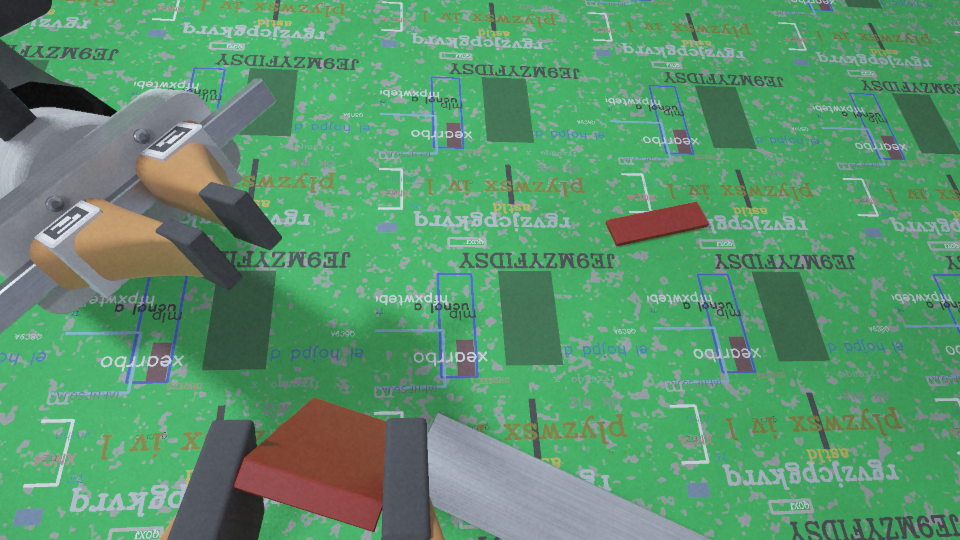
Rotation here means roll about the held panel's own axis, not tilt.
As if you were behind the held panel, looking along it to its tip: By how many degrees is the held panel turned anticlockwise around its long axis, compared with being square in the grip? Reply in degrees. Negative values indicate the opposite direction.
-19

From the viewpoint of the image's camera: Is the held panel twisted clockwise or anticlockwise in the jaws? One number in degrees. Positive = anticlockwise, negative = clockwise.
-19

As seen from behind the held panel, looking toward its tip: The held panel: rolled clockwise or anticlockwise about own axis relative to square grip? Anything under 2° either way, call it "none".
Clockwise
